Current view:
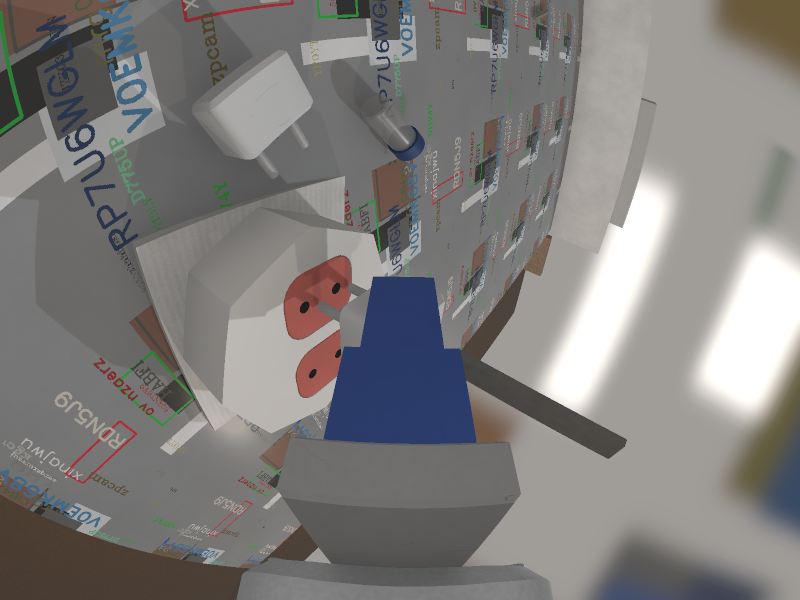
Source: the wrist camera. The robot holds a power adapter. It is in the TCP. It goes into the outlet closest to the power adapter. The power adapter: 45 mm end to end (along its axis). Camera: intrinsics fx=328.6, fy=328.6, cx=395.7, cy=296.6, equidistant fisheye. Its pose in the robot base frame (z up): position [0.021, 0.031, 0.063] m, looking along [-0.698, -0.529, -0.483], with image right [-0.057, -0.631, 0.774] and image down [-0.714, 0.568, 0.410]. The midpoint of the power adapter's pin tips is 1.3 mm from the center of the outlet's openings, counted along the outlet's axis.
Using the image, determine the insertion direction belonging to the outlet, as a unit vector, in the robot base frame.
[0.02, 0.07, -1.00]

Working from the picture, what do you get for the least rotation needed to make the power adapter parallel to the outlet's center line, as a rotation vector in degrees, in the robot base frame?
[0, 0, 0]

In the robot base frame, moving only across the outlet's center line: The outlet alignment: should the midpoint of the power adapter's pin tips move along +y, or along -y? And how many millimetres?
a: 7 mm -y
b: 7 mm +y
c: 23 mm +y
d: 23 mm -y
b

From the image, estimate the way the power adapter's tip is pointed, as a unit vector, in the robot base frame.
[0.01, 0.07, -1.00]

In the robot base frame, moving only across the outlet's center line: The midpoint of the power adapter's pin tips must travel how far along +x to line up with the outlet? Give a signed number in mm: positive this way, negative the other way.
4

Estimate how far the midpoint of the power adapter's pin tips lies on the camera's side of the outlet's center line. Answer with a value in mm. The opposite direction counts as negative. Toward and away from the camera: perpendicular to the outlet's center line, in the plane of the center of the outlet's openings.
-7

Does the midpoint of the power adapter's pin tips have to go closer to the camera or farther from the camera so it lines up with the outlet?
closer
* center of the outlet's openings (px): (321, 297)
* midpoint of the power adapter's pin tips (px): (335, 295)
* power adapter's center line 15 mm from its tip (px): (361, 309)
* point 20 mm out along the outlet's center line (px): (356, 316)
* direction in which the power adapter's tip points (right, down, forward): [-0.82, -0.38, 0.44]
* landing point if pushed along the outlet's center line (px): (333, 294)
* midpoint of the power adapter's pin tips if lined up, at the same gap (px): (323, 298)
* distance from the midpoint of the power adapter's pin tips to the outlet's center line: 8 mm
